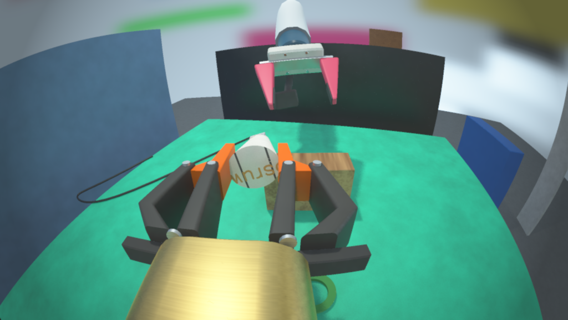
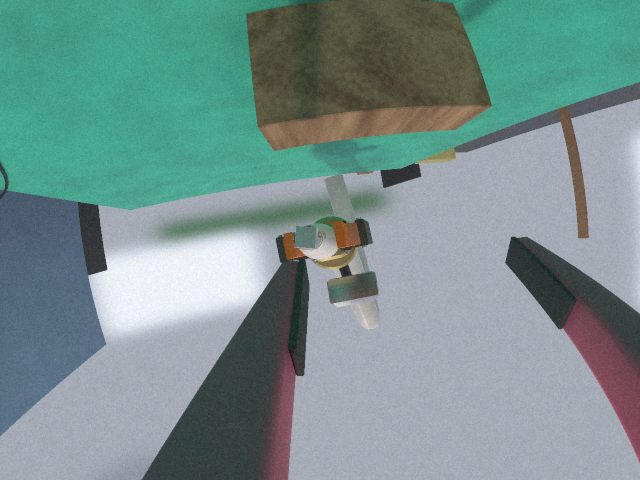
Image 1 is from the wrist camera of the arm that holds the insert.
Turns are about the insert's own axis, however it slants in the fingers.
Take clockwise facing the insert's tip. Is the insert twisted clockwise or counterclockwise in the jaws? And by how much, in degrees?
Clockwise, 16 degrees
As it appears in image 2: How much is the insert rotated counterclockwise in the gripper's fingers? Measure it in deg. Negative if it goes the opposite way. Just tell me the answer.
-16
